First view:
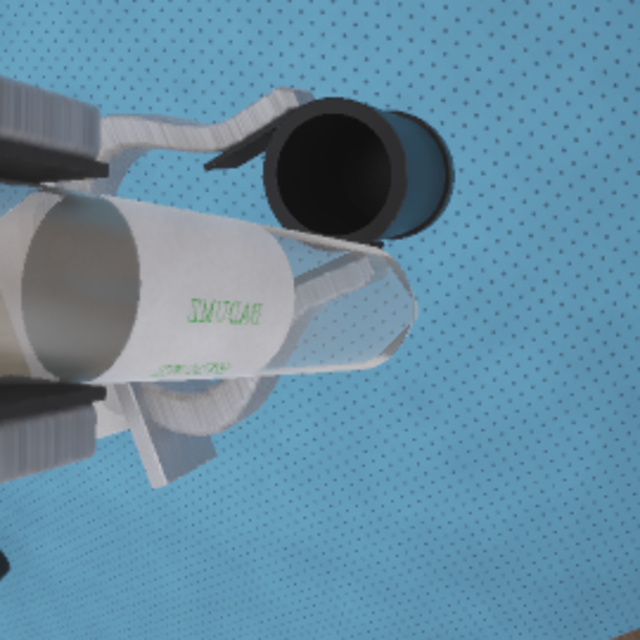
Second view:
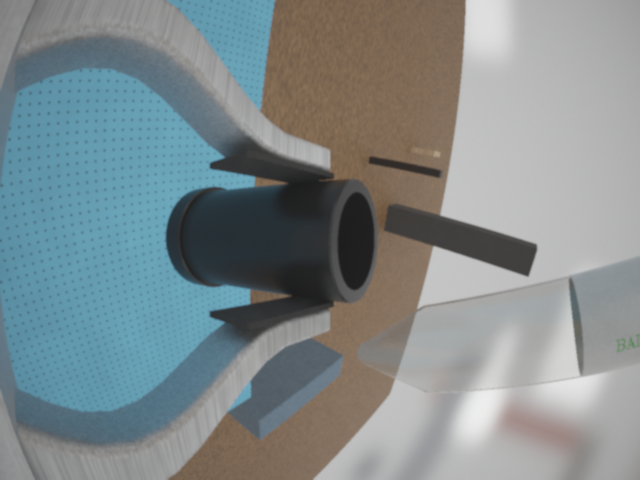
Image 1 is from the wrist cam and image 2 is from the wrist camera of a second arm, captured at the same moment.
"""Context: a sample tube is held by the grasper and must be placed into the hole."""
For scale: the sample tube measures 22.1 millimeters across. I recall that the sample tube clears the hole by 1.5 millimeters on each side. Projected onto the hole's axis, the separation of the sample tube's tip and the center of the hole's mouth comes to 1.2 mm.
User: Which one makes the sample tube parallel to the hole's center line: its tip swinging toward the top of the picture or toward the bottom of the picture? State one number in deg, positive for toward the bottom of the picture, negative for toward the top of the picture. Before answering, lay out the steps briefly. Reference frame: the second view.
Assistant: Tip at (363,353)
50 mm back along its center line: (553,331)
If it were straight, that would be at (546,372)
The difference has a component of 47.7 px toward the top of the picture
At about 4.29 px/mm, that's 47.7 / 4.29 = 11.1 mm
Its tail end leans asin(11.1 / 50) = 13° that way, so its tip points toward the bottom of the picture
So: -13
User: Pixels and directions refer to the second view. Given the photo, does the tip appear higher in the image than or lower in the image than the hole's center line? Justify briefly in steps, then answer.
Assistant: Tip at (363,353), hole at (358,241)
Gap along the axis ≈ 1.2 mm
Pushed straight in, it lands at (358,352)
Its miss has a component of 111.6 px toward the bottom of the picture
Scale that way ≈ 3.78 px/mm
Offset = 111.6 / 3.78 = 29.5 mm
So: Lower
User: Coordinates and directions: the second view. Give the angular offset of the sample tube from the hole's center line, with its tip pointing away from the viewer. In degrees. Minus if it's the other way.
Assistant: 13
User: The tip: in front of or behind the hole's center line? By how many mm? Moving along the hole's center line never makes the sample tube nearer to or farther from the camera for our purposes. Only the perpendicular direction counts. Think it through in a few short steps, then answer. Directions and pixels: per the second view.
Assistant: The second view: tip at (363,353), hole at (358,241)
The first view: tip at (406,310), hole at (332,174)
Let g be the gap along the axis, d the offset away from the second view's camera, and s the offset downward in the second view
s ≈ 29.5 mm
In the second view it looks 2.6 mm out along the axis: 0.93 g + 0.36 d - 0.07 s = 2.6
In the first view it looks -15.3 mm out along the axis: 0.3 g - 0.93 d - 0.22 s = -15.3
Solving: g = 1.2 mm, d = 9.9 mm
So: Behind, 9.9 mm
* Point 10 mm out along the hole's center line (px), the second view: (396,242)
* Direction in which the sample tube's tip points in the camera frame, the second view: [-0.76, 0.24, 0.61]
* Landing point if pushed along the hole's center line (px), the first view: (407,309)
